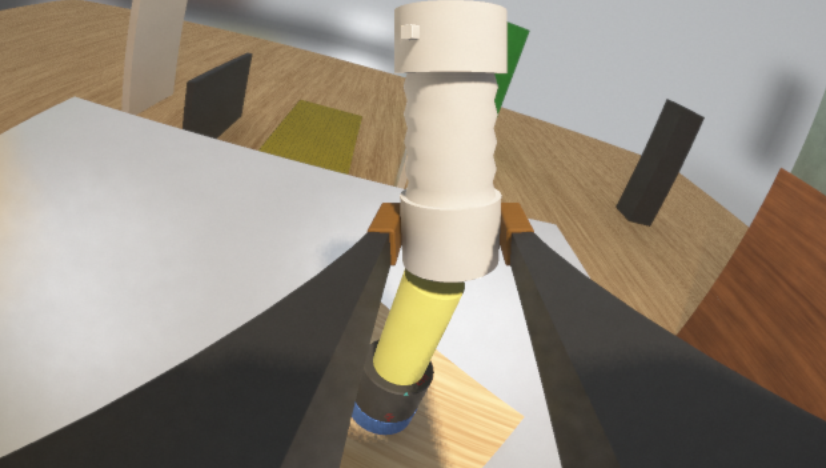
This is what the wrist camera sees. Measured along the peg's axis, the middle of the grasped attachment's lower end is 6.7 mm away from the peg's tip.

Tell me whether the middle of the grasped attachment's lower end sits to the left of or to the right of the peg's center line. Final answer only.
right
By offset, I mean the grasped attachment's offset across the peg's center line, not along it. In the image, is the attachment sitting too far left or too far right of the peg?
Right
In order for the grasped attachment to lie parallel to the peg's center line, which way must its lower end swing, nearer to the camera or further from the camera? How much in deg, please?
6° further
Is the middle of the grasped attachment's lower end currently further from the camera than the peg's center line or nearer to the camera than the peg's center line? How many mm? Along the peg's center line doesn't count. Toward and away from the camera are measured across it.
2.3 mm further
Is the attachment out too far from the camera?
Yes
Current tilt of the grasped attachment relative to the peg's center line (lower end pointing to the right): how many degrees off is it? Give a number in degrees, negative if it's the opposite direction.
20
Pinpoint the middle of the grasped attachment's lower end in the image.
[450, 259]
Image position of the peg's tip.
[435, 277]
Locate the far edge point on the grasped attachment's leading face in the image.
[459, 241]
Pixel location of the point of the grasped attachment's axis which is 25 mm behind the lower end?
[450, 178]
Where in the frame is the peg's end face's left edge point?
[406, 265]
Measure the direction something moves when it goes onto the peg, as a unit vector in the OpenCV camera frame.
[-0.32, 0.88, 0.34]
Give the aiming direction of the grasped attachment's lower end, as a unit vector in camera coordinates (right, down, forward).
[0.00, 0.98, 0.19]
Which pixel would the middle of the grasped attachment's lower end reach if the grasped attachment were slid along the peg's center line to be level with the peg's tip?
[443, 276]
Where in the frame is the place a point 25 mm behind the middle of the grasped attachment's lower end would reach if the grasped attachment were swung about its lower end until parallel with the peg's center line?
[480, 188]
